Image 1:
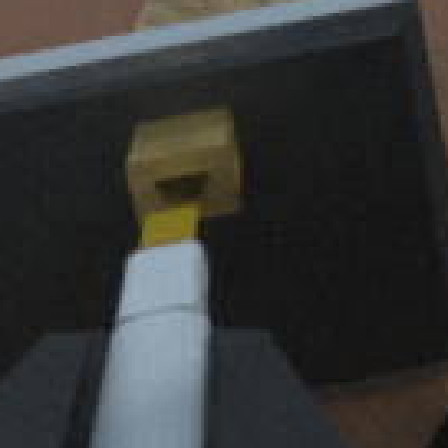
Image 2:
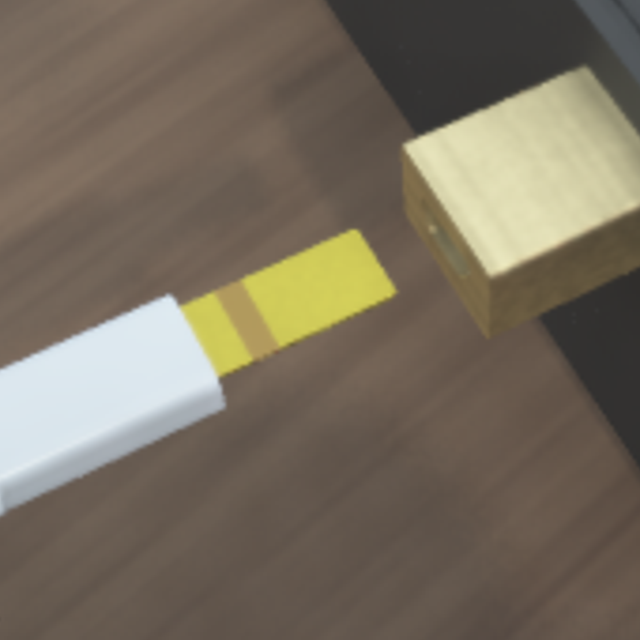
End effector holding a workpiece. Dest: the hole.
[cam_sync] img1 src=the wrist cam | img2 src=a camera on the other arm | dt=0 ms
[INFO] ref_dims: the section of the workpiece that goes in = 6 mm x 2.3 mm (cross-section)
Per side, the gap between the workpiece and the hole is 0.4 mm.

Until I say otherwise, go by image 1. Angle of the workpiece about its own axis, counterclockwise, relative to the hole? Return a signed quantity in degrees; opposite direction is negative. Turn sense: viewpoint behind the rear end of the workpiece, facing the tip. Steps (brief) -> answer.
Across its tip, its midline runs from [147, 223] to [199, 213]
Matched to the hole, that would run from [147, 223] to [199, 213]
So it's rolled about 0°
Answer: 0

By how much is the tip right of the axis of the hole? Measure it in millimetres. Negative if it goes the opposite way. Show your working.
Tip at [173, 218], hole at [183, 187]
Gap along the axis ≈ 4.5 mm
Pushed straight in, it lands at [175, 203]
Its miss has a component of 7.1 px left
Scale that way ≈ 8.63 px/mm
Offset = 7.1 / 8.63 = 0.8 mm
Answer: -0.8
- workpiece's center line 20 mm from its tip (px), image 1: [164, 294]
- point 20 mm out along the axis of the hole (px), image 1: [176, 258]
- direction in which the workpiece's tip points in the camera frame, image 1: [-0.05, -0.19, 0.98]
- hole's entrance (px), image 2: [445, 242]
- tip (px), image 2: [377, 268]
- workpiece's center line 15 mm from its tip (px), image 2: [171, 362]
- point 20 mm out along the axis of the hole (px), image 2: [169, 370]
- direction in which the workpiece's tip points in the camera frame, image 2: [0.86, -0.41, 0.30]
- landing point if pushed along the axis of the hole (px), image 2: [435, 241]
